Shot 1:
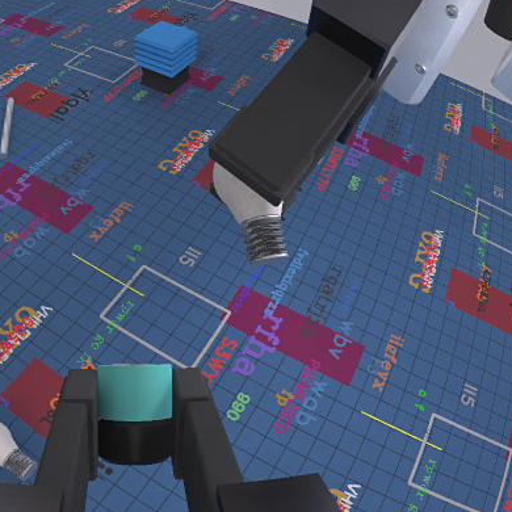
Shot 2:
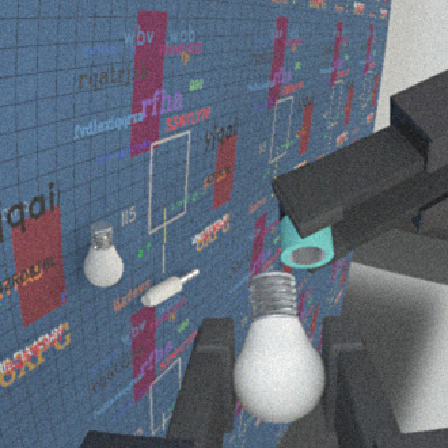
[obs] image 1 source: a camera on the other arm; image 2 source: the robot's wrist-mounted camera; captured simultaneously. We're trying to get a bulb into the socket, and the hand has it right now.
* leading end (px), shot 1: [268, 261]
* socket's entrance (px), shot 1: [134, 365]
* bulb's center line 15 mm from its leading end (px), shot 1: [258, 210]
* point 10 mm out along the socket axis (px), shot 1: [134, 325]
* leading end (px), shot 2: [271, 279]
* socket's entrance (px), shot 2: [307, 256]
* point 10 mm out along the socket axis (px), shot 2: [309, 281]
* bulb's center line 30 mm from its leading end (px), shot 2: [280, 395]
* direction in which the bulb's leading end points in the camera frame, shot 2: [-0.06, -0.79, 0.60]
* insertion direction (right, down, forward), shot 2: [-0.03, -0.72, 0.70]
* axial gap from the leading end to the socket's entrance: 26.7 mm
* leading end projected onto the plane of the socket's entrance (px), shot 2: [268, 195]
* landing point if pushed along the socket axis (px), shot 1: [274, 358]
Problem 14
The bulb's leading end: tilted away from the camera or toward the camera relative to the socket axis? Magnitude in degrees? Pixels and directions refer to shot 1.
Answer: away, 2°
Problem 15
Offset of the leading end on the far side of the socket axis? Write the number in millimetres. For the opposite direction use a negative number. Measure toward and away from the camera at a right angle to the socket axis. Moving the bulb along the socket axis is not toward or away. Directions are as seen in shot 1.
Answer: 13.1
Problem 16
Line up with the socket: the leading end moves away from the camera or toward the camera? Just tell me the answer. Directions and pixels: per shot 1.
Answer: toward
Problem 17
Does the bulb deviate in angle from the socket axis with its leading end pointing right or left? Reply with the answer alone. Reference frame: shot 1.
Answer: right
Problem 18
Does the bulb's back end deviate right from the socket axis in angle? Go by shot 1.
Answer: no
